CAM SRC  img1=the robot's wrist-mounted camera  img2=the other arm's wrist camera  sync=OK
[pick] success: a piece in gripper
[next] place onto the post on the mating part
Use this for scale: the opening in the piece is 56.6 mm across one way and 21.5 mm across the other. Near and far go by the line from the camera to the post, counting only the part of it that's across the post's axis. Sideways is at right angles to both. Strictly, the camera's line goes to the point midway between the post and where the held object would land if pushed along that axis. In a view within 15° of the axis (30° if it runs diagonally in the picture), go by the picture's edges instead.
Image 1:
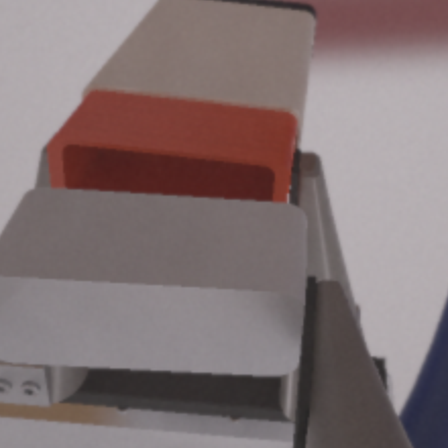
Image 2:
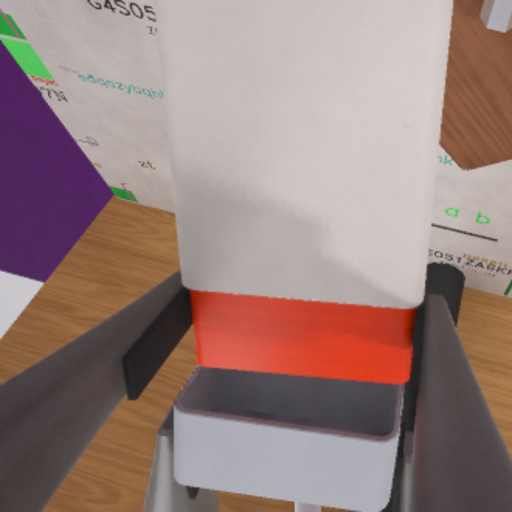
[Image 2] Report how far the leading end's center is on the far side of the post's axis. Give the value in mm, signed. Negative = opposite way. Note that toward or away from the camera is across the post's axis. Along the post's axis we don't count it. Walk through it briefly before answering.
Leading end at [296, 390], post at [310, 345]
Gap along the axis ≈ 13.2 mm
Pushed straight on, it lands at [295, 353]
Its miss has a component of 6.3 px toward the camera
Scale that way ≈ 2.72 px/mm
Offset = 6.3 / 2.72 = 2.3 mm
Answer: -2.3
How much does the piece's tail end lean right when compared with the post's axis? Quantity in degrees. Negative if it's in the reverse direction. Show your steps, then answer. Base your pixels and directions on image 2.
Leading end at [296, 390]
20 mm back along its center line: [291, 448]
If it were straight, that would be at [296, 443]
The difference has a component of 4.9 px left
At about 3.59 px/mm, that's 4.9 / 3.59 = 1.4 mm
Its tail end leans asin(1.4 / 20) = 4° that way, so its leading end points right
Answer: -4
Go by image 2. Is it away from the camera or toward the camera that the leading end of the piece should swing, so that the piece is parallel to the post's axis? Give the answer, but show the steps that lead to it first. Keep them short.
Leading end at [296, 390]
20 mm back along its center line: [291, 448]
If it were straight, that would be at [296, 443]
The difference has a component of 4.5 px toward the camera
At about 3.19 px/mm, that's 4.5 / 3.19 = 1.4 mm
Its tail end leans asin(1.4 / 20) = 4° that way, so its leading end points away from the camera
Answer: toward
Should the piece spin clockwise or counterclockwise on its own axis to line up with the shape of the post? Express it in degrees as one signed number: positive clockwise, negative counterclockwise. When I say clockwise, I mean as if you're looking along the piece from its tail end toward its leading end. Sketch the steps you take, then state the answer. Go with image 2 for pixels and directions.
Across its leading end, its midline runs from [190, 375] to [402, 406]
Matched to the post, that would run from [189, 377] to [402, 404]
So it's rolled about 1° counterclockwise
Answer: +1
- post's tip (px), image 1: [168, 187]
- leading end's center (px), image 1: [167, 237]
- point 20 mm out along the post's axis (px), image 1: [143, 245]
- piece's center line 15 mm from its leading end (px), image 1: [152, 292]
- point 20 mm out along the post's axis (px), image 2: [310, 400]
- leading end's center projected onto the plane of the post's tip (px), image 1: [182, 200]
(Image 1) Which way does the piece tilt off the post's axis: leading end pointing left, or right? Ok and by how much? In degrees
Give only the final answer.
4° left
